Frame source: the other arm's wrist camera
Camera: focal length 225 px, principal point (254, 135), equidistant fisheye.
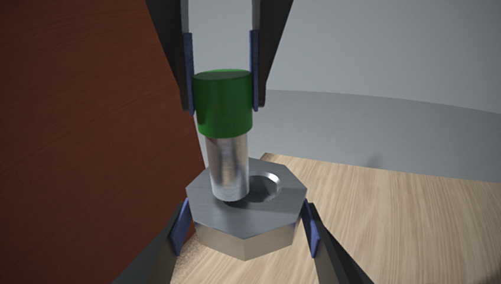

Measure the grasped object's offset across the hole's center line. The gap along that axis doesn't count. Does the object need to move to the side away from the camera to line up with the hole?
Yes
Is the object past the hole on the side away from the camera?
No
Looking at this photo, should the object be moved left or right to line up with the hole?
It should be moved right.
